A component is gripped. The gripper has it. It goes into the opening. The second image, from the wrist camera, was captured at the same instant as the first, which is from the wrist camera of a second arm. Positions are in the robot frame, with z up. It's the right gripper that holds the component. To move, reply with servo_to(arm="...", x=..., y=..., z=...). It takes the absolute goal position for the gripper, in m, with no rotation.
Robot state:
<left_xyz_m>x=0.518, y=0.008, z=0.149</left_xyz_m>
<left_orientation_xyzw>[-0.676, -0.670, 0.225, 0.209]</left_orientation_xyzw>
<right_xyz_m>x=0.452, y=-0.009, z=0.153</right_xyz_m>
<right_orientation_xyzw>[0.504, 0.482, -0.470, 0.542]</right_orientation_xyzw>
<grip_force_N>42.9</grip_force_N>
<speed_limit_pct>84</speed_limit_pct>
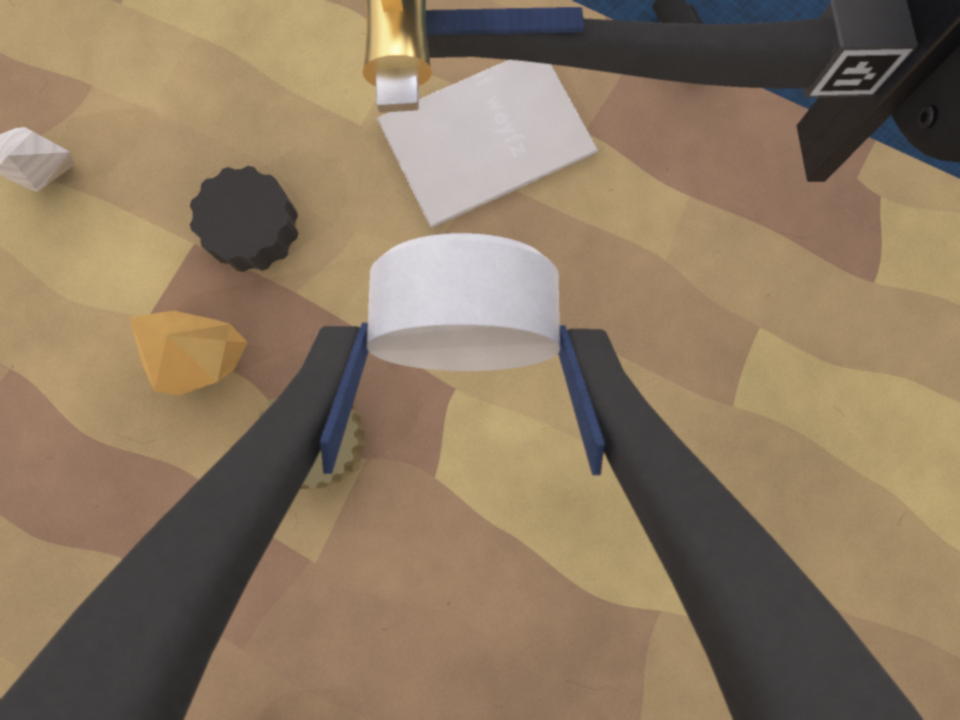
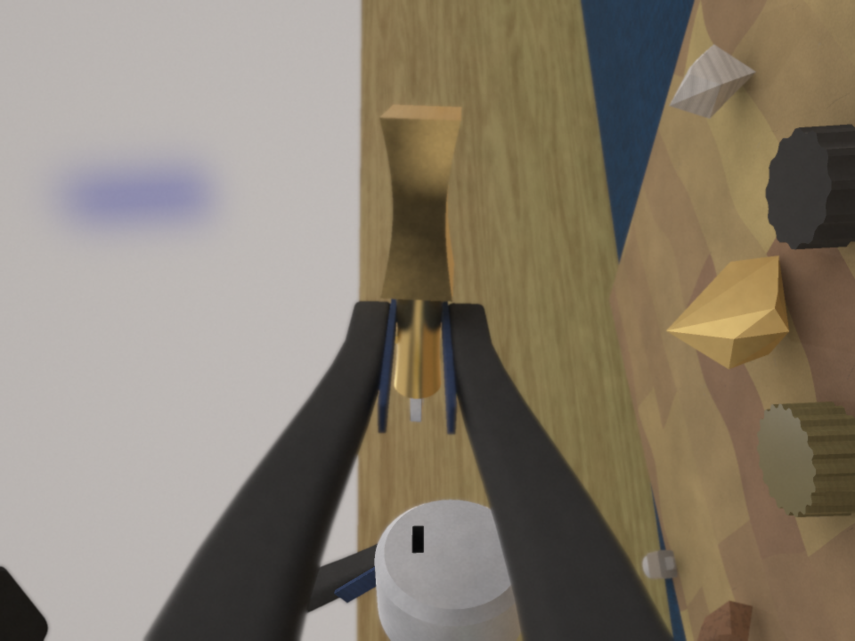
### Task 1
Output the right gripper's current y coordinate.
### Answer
-0.009
